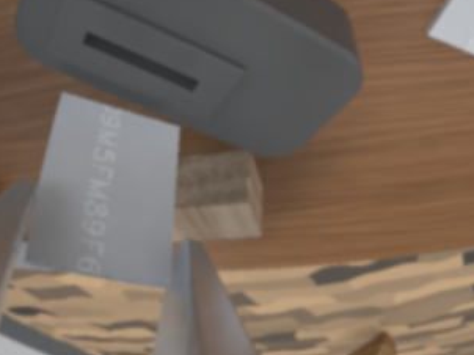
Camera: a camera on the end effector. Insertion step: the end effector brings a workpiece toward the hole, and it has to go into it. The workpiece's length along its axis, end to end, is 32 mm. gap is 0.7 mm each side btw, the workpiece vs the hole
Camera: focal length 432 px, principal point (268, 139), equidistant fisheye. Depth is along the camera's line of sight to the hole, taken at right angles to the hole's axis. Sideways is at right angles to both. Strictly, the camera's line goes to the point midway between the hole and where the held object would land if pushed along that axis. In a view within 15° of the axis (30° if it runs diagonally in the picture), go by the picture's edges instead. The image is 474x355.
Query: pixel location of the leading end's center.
(120, 112)
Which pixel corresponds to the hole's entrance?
(141, 62)
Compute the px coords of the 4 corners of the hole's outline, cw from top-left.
(86, 31), (200, 81), (193, 92), (82, 43)
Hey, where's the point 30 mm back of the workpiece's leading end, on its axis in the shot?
(99, 264)
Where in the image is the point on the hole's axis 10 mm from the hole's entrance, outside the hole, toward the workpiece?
(129, 95)
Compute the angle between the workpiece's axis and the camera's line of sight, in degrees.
54.1°
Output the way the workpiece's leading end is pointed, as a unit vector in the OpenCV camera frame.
[-0.05, -0.83, 0.55]
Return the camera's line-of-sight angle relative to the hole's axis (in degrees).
41.3°
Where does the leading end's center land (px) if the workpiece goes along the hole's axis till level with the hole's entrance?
(133, 76)
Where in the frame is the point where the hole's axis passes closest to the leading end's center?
(128, 98)
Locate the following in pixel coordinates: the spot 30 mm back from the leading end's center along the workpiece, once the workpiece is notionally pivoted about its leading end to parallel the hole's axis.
(78, 253)
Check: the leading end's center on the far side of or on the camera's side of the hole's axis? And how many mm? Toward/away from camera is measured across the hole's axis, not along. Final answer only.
far side, 4.3 mm
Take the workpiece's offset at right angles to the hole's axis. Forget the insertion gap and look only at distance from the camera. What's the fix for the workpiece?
Move it toward the camera.
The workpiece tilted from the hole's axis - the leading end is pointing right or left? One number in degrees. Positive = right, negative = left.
-7.1
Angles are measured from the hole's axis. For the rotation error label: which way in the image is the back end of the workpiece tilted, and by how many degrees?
Right, 7.1°
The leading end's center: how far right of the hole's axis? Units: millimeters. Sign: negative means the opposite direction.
-0.5
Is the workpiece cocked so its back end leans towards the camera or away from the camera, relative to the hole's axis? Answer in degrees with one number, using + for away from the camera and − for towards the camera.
5.5
